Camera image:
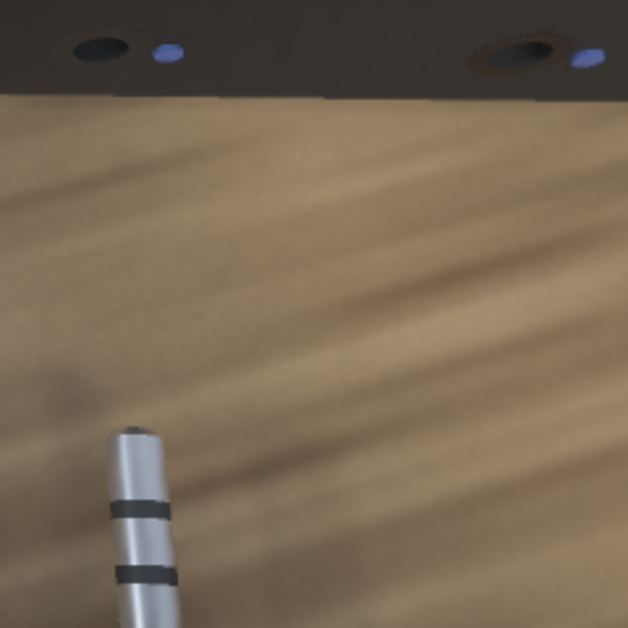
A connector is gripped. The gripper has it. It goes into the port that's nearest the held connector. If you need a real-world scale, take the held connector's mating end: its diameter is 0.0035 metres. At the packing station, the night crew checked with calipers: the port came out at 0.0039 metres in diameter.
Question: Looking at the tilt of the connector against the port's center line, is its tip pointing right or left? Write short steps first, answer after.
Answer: Tip at (133, 430)
10 mm back along its center line: (149, 611)
If it were straight, that would be at (154, 611)
The difference has a component of 5.2 px left
At about 17.78 px/mm, that's 5.2 / 17.78 = 0.3 mm
Its tail end leans asin(0.3 / 10) = 2° that way, so its tip points right
Answer: right

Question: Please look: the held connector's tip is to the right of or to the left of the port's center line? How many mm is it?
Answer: left, 0.9 mm

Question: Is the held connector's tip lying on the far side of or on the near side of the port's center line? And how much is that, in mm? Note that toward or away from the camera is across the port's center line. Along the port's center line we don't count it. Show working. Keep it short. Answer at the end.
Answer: Tip at (133, 430), port at (100, 49)
Gap along the axis ≈ 25.0 mm
Pushed straight in, it lands at (90, 69)
Its miss has a component of 18.1 px to the far side
Scale that way ≈ 5.97 px/mm
Offset = 18.1 / 5.97 = 3.0 mm
Answer: far side, 3.0 mm

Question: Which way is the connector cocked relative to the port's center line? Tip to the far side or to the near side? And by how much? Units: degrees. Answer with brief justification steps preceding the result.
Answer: If it were straight, the connector would be seen about 82° from end-on
It's seen about 80° from end-on
Its tail end leans 82 - 80 = 2° to the near side, so its tip points to the far side
Answer: far side, 2 degrees
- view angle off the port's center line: 64 degrees
